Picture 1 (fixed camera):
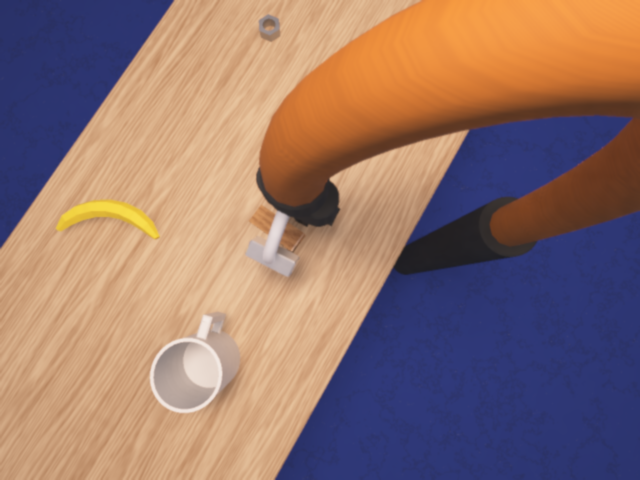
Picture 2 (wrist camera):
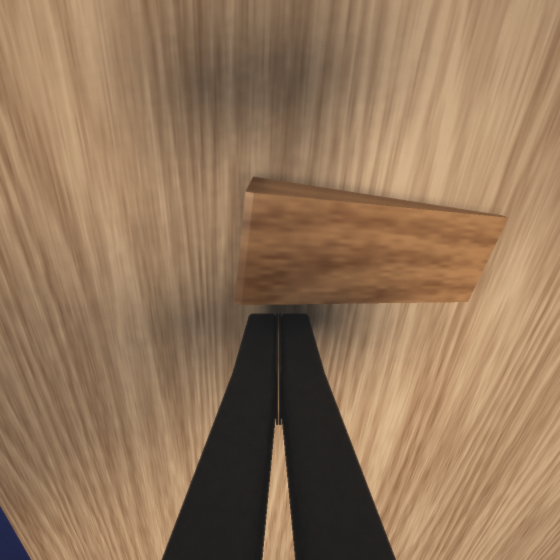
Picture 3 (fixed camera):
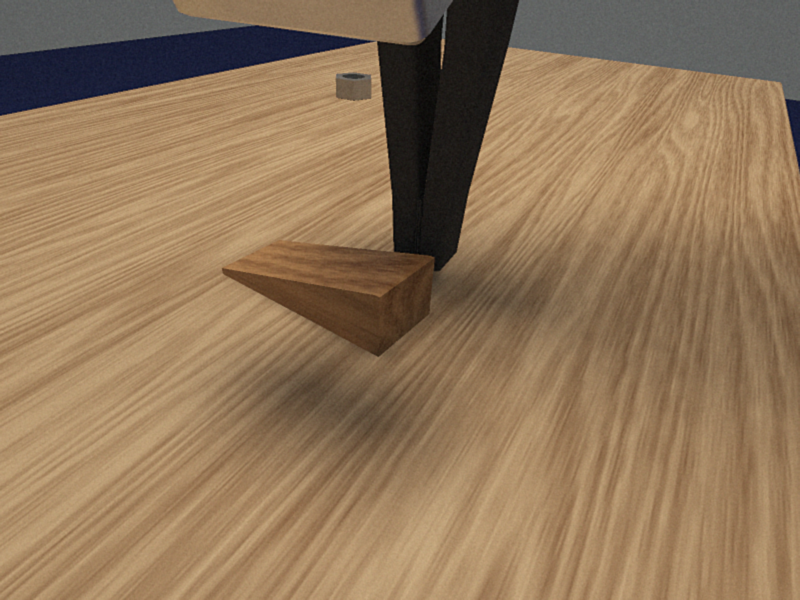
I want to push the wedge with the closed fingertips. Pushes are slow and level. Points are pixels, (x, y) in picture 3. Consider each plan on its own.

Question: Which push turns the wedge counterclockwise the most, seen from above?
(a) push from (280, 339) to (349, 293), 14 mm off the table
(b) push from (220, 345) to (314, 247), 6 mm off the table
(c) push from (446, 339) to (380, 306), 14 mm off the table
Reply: (a)

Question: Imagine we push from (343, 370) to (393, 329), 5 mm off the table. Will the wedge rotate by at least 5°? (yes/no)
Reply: yes

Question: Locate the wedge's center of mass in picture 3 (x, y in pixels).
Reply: (341, 284)

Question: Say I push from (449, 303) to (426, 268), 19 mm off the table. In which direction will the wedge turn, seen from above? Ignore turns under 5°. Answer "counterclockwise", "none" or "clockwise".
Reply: counterclockwise

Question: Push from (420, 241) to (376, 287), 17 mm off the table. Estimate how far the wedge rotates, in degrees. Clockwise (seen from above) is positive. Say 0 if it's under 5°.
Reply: 33

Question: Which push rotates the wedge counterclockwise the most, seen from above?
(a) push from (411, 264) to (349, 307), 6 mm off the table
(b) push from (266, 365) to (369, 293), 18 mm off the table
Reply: (b)
